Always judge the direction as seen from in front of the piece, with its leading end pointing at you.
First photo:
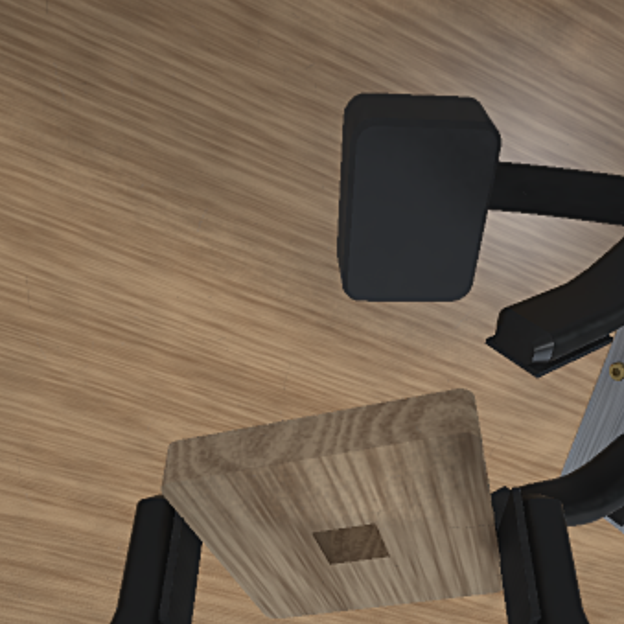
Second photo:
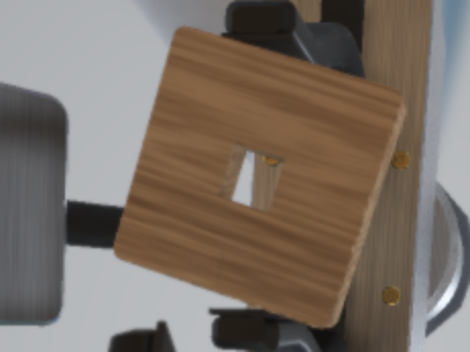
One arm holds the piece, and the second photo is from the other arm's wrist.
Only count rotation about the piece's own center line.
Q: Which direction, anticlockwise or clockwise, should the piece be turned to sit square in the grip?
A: Anticlockwise
